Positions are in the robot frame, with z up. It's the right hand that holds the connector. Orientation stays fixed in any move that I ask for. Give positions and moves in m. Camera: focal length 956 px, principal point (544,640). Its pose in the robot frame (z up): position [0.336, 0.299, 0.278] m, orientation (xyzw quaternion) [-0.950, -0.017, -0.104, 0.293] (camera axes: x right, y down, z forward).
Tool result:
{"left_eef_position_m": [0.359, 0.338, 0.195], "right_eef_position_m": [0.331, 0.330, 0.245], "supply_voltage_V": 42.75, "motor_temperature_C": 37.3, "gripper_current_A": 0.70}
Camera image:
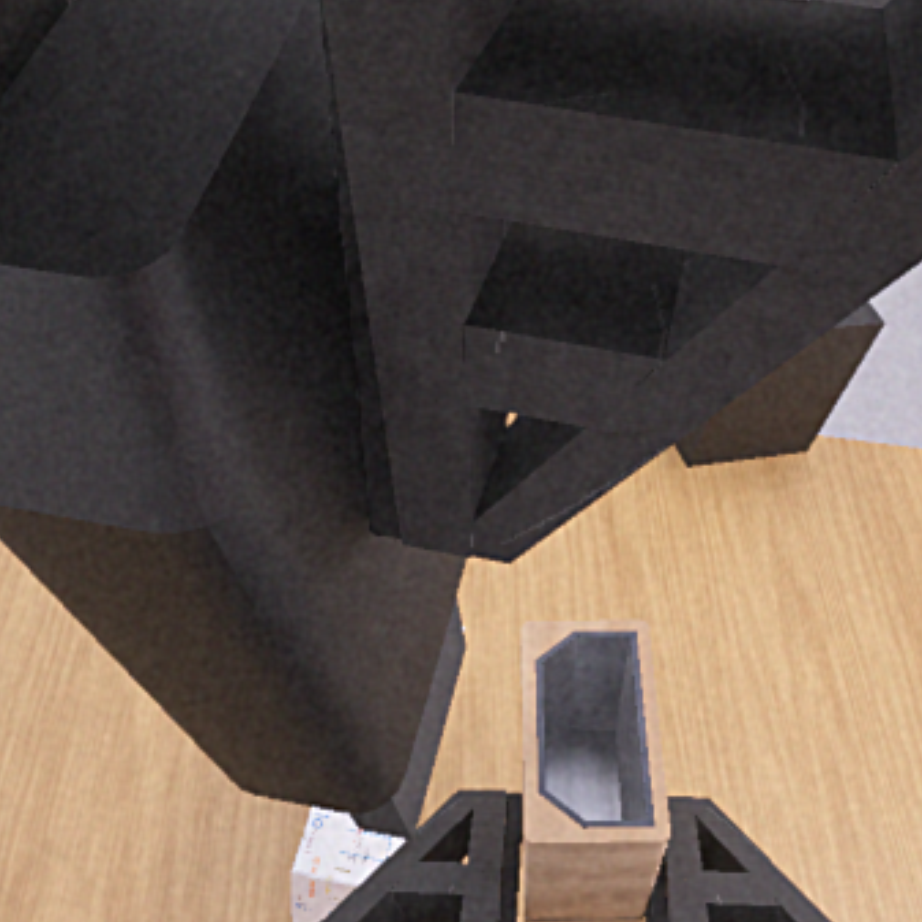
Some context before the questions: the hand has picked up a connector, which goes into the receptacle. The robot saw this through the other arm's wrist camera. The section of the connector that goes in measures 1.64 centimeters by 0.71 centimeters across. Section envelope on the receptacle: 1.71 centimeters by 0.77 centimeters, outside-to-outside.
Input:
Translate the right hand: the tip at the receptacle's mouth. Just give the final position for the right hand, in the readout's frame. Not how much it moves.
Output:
[0.346, 0.331, 0.246]
